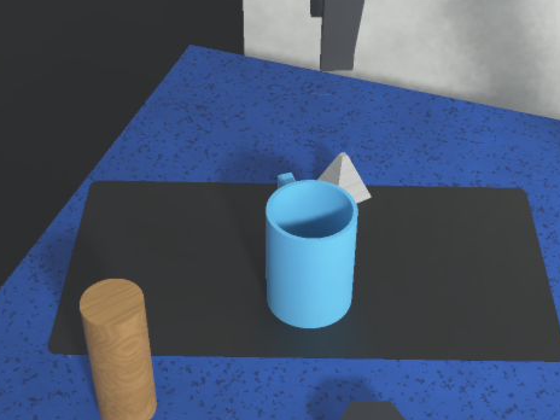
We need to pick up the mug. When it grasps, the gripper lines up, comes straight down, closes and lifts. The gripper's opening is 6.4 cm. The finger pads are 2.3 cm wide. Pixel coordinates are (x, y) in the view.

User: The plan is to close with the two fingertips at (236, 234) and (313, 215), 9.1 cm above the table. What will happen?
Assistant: It's held firmly, and lifts cleanly.
